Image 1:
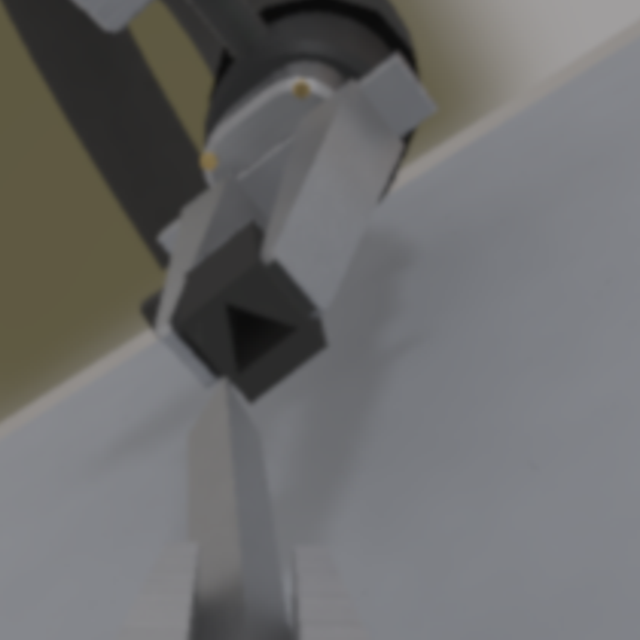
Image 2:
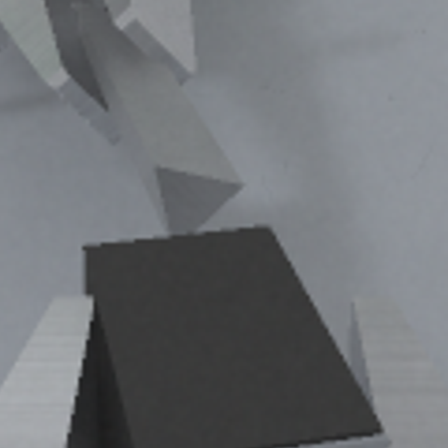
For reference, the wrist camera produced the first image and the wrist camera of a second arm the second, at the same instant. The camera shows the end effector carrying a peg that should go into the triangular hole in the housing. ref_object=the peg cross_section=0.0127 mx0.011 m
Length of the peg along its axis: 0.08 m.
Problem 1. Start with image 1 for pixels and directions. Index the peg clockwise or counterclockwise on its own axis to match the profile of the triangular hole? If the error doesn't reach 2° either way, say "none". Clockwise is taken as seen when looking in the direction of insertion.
counterclockwise

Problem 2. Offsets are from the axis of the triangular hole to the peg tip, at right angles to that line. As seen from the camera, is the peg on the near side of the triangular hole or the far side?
far

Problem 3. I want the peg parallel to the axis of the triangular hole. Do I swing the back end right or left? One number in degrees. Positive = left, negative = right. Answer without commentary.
2
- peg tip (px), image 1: (224,416)
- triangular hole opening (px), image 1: (253,335)
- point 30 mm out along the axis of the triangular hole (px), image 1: (258,396)
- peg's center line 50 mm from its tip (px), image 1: (237,587)
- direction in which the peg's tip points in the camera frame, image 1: [-0.05, -0.35, 0.93]
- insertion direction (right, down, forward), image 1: [-0.02, -0.34, 0.94]
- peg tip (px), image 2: (191,201)
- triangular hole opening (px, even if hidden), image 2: (178,327)
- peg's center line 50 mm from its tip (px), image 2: (125,77)
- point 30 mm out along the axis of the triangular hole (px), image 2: (134,203)
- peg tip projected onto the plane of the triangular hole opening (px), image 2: (243,316)
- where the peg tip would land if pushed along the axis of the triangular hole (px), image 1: (224,356)

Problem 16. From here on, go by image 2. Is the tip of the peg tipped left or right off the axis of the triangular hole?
right

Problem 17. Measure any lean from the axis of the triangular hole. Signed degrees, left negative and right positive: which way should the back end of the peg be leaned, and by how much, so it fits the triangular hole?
+2°
